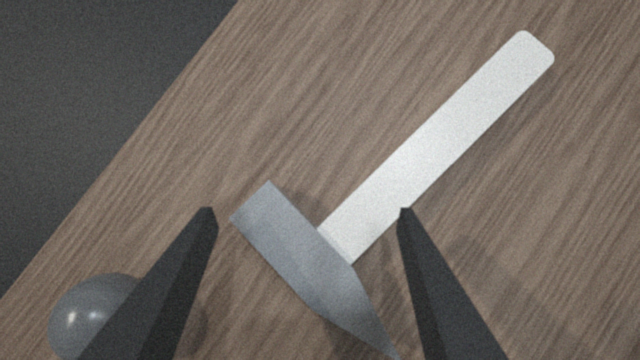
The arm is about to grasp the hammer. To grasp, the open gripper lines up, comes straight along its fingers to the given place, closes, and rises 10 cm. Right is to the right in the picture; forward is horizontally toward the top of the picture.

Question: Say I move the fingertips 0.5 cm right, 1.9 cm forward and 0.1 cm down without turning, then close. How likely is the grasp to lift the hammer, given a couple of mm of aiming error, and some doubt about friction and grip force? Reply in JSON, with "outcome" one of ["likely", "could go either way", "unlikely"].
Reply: {"outcome": "unlikely"}
